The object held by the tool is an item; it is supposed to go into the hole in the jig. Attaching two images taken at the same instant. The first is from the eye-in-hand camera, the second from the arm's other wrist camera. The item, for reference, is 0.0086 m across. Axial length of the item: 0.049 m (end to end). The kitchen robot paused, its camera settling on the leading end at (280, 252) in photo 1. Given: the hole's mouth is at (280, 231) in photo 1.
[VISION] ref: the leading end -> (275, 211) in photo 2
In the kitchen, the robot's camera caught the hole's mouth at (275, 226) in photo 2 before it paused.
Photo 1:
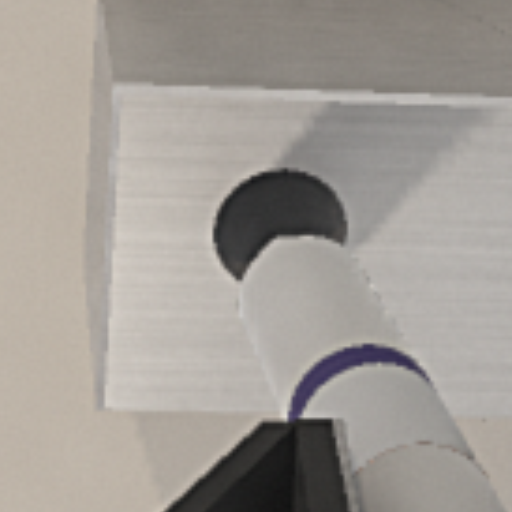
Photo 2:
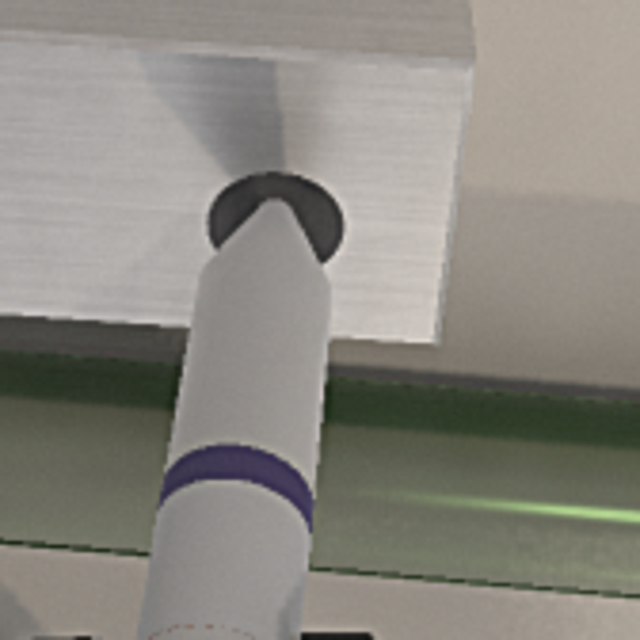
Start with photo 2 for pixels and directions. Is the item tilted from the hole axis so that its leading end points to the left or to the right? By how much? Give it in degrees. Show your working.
Leading end at (275, 211)
30 mm back along its center line: (226, 576)
If it were straight, that would be at (267, 572)
The difference has a component of 40.5 px to the left
At about 18.31 px/mm, that's 40.5 / 18.31 = 2.2 mm
Its back end leans asin(2.2 / 30) = 4° that way, so its leading end points to the right
=> 4° right
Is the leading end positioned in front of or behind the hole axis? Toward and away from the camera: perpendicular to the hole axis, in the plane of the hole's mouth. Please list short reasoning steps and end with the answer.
Photo 2: leading end at (275, 211), hole at (275, 226)
Photo 1: leading end at (280, 252), hole at (280, 231)
Let g be the gap along the axis, d the offset away from photo 2's camera, and s the offset to the right in photo 2
s ≈ 0.0 mm
In photo 2 it looks -0.9 mm out along the axis: 0.65 g + 0.76 d = -0.9
In photo 1 it looks 1.3 mm out along the axis: 0.41 g - 0.87 d - 0.28 s = 1.3
Solving: g = 0.2 mm, d = -1.4 mm
=> in front
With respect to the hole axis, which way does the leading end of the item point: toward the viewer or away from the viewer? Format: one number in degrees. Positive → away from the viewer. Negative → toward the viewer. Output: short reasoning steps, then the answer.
If it were straight, the item would be seen about 40° from end-on
It's seen about 41° from end-on
Its back end leans 41 - 40 = 1° away from the viewer, so its leading end points toward the viewer
=> -1
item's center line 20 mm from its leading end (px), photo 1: (344, 379)
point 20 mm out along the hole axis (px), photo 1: (320, 362)
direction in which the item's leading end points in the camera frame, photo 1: [-0.14, -0.34, 0.93]
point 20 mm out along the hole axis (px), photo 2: (270, 450)
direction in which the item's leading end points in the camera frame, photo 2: [0.14, -0.52, 0.85]
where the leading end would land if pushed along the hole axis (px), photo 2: (275, 209)
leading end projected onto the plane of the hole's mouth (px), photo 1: (279, 250)
